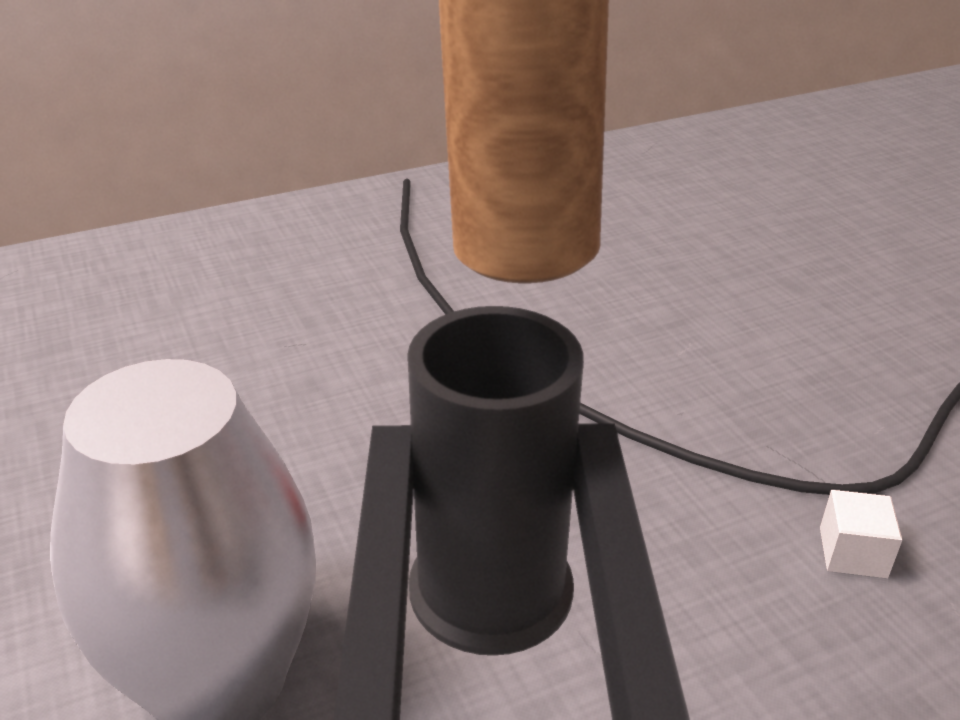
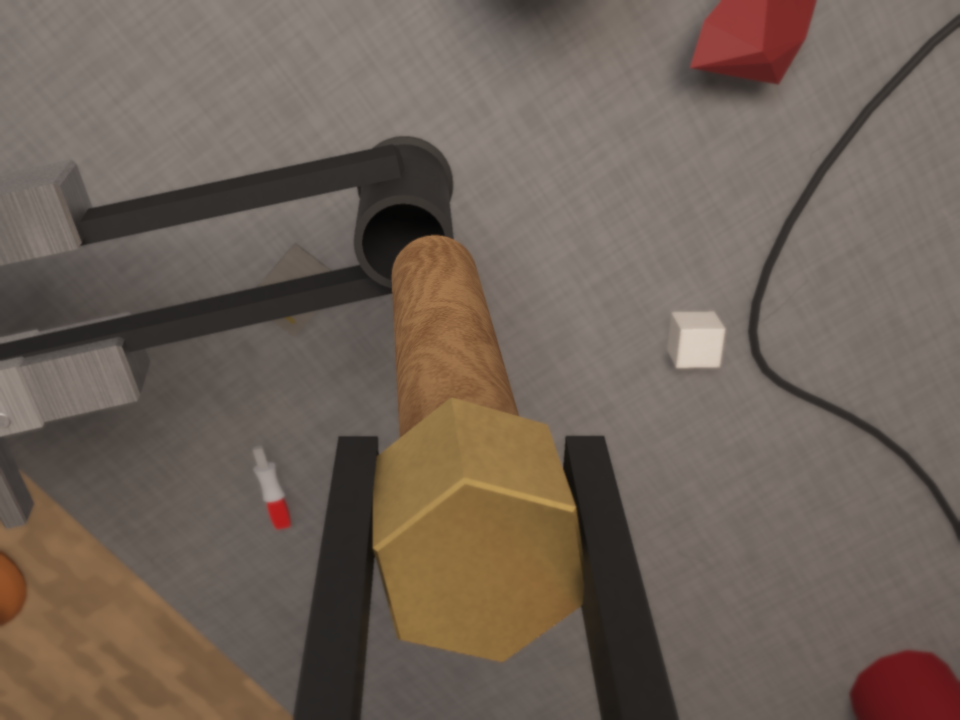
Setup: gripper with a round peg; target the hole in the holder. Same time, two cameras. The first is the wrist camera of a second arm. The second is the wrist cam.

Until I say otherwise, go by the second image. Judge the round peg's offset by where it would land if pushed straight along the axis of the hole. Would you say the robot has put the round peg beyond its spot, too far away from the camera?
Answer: Yes
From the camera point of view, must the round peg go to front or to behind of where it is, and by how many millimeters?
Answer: To front, 3 mm
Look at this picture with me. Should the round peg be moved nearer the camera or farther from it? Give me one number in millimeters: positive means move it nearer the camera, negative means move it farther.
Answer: +3 mm
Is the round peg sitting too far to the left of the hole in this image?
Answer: No
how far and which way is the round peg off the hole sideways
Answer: 7 mm right
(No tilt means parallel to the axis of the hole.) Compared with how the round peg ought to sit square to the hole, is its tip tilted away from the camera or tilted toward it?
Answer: Away from the camera
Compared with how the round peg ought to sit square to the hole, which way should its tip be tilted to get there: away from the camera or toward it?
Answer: Toward it
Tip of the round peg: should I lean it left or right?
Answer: Right.
